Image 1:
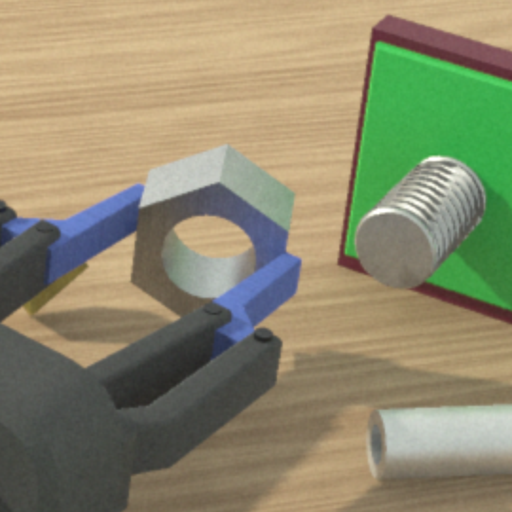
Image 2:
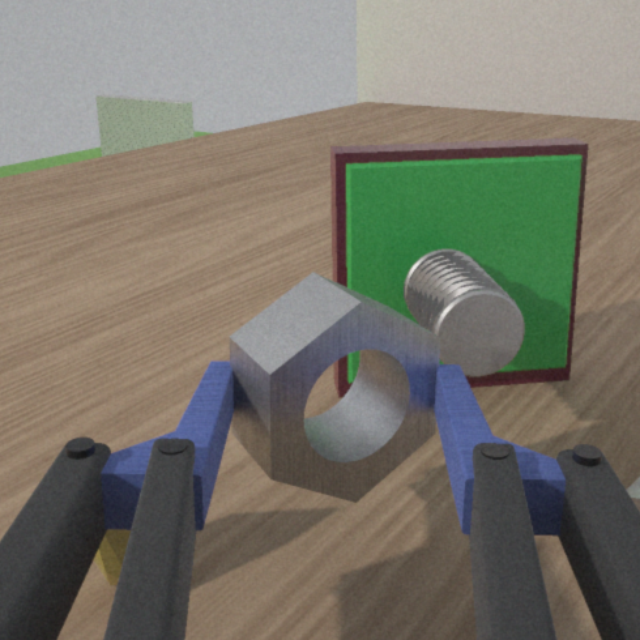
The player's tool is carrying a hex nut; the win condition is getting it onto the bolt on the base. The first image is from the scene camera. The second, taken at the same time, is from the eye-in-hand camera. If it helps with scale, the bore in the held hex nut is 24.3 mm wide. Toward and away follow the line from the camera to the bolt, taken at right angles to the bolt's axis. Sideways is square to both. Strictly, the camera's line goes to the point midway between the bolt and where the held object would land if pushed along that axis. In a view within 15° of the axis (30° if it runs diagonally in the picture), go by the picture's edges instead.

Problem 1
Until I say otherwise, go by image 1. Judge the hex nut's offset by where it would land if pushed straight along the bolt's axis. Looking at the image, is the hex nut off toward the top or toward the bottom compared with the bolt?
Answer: It's off toward the top of the image.
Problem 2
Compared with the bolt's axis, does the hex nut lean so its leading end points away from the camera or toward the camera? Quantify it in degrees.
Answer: away, 11 deg
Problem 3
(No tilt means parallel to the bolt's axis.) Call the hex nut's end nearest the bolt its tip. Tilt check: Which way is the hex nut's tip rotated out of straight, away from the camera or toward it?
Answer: The tip is rotated 11° away from the camera.
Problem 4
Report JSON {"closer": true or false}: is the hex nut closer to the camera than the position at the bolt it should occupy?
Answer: {"closer": false}
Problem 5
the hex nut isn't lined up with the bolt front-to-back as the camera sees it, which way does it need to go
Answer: forward, toward the camera
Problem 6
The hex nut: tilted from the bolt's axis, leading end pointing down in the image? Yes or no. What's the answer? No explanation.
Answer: no
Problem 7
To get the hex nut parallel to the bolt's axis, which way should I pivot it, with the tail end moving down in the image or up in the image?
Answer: up
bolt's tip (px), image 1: (393, 250)
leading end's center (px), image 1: (217, 217)
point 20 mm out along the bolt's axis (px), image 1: (362, 282)
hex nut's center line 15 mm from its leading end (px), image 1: (210, 246)
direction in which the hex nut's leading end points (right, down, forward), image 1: [0.13, -0.60, 0.79]
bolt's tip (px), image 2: (480, 335)
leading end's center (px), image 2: (312, 367)
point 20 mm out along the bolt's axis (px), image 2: (506, 369)
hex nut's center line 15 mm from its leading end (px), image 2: (345, 395)
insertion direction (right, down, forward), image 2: [-0.14, -0.30, 0.94]
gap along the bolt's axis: 17.6 mm
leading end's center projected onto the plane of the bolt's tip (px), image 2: (304, 336)
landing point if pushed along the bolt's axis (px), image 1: (247, 191)
